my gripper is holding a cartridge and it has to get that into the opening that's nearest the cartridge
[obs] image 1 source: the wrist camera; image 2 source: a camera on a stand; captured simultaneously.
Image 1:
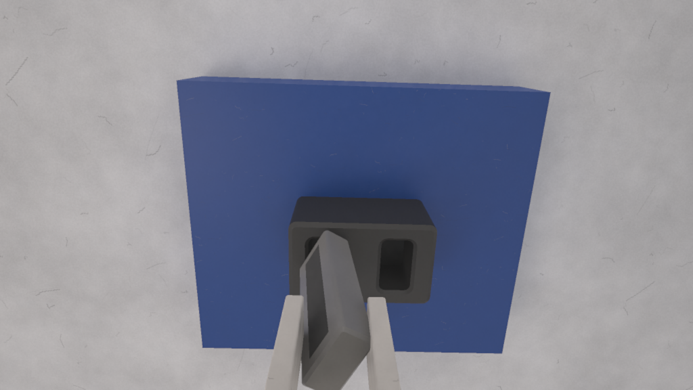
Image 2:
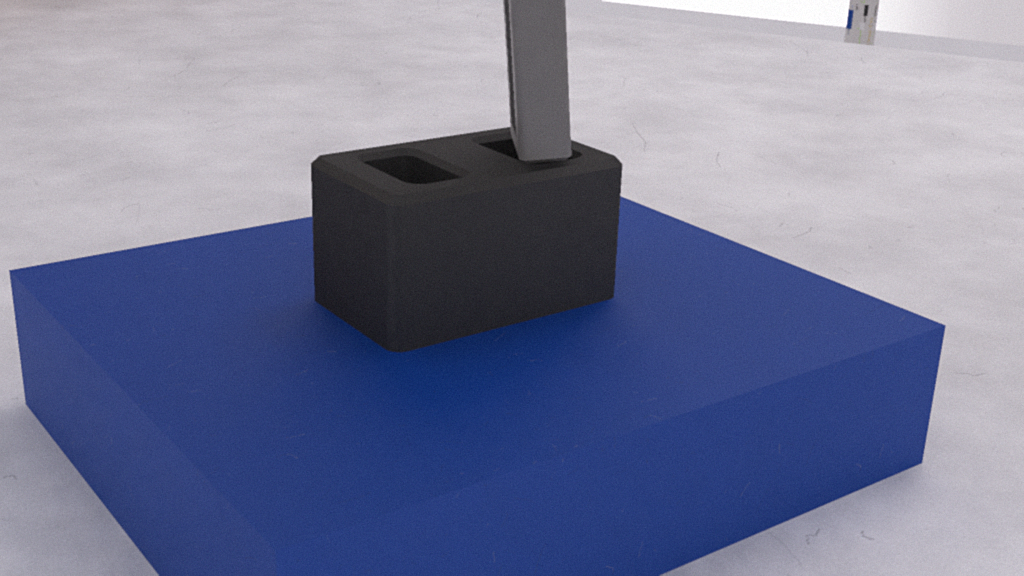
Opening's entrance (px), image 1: [324, 265]
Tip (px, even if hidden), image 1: [323, 255]
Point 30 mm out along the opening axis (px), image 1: [320, 303]
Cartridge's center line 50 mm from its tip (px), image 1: [333, 325]
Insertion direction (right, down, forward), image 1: [-0.01, -0.32, 0.95]
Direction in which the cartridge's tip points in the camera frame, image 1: [-0.11, -0.33, 0.94]
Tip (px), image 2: [540, 147]
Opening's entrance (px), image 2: [525, 146]
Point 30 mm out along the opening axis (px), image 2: [530, 24]
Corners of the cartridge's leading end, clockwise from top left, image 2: [514, 136], [555, 132], [567, 160], [524, 163]
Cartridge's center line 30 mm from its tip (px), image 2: [534, 24]
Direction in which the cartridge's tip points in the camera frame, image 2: [0.06, 0.91, 0.42]
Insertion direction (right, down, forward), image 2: [-0.03, 0.93, 0.37]
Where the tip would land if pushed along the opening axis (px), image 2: [540, 152]
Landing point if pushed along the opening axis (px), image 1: [323, 254]
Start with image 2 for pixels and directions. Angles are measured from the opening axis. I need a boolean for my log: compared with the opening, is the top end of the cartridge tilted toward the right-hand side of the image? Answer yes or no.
no
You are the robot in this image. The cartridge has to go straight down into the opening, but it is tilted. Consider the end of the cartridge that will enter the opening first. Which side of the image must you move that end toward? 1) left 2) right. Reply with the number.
1
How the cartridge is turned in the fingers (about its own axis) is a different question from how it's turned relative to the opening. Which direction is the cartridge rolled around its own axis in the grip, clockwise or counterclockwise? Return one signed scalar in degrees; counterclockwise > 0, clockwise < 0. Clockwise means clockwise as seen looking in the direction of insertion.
-30
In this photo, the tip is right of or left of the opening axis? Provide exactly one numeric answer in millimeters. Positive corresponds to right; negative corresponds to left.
4
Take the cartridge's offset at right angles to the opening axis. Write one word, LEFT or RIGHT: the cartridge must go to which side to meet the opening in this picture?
LEFT
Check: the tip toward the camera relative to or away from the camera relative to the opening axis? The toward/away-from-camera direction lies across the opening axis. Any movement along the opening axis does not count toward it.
Toward
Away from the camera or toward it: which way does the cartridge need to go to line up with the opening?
away
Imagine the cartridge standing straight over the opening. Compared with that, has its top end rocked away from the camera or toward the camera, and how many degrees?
Toward the camera, 3 degrees.
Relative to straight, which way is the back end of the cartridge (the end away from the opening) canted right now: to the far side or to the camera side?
Camera side
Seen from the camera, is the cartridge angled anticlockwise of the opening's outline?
No
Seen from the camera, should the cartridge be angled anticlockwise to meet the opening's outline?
Yes
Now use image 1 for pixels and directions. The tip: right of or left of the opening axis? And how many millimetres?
Left, 1 mm
